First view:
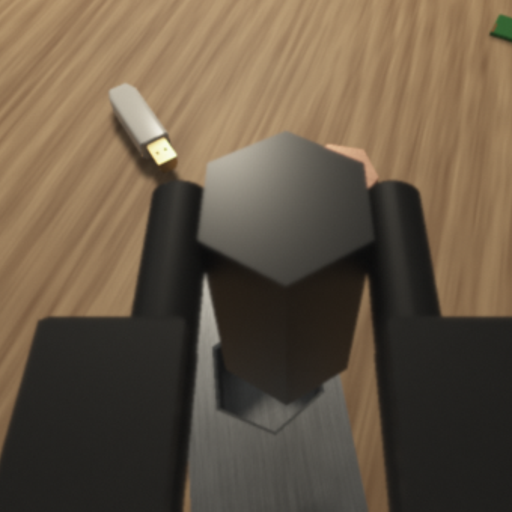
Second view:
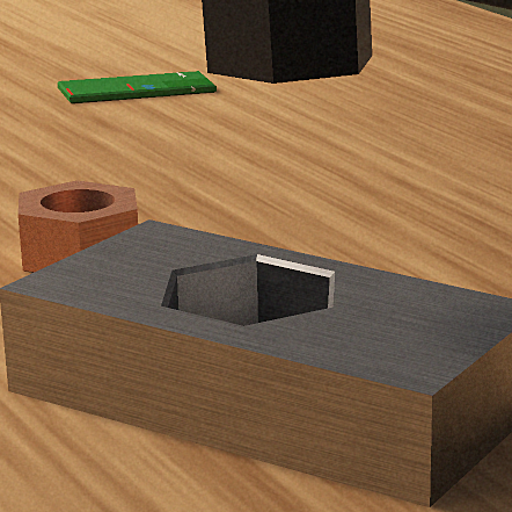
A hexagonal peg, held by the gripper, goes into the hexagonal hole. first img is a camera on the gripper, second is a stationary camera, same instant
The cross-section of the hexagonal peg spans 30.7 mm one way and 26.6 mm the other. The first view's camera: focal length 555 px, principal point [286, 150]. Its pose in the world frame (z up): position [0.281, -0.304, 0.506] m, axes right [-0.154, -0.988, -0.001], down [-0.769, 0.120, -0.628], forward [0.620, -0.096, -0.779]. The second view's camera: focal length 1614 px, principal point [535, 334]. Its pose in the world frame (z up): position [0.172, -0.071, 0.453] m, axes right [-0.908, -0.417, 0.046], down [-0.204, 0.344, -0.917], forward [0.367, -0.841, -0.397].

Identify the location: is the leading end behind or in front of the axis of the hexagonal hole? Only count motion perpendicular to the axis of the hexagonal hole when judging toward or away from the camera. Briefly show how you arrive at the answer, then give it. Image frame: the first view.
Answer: The first view: leading end at [286, 335], hexagonal hole at [266, 369]
The second view: leading end at [291, 64], hexagonal hole at [250, 288]
Let g be the gap along the axis, d the offset away from the first view's camera, and s the offset to the right in the first view
s ≈ 5.5 mm
In the first view it looks 6.7 mm out along the axis: 0.3 g + 0.95 d - 0.05 s = 6.7
In the second view it looks 39.7 mm out along the axis: 0.93 g + 0.24 d + 0.29 s = 39.7
Solving: g = 42.5 mm, d = -6.1 mm
So: in front
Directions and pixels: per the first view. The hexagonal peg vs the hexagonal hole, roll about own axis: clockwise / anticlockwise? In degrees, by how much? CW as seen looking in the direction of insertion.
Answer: clockwise, 9°
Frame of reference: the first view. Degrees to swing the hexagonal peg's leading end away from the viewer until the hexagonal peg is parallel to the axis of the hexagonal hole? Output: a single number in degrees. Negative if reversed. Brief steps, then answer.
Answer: If it were straight, the hexagonal peg would be seen about 20° from end-on
It's seen about 24° from end-on
Its upper end leans 24 - 20 = 4° away from the viewer, so its leading end points toward the viewer
So: 4
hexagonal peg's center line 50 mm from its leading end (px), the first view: [285, 203]
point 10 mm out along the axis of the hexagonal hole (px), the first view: [265, 357]
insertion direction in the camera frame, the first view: [0.00, 0.63, 0.78]
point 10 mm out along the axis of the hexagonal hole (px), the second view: [249, 238]
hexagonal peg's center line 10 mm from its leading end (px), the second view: [288, 7]
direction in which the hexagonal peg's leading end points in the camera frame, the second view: [0.00, 0.93, 0.37]
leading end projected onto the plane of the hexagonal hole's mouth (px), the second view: [294, 286]
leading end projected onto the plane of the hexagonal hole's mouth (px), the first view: [286, 389]
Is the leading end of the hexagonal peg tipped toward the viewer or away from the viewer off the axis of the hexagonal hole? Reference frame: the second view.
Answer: toward
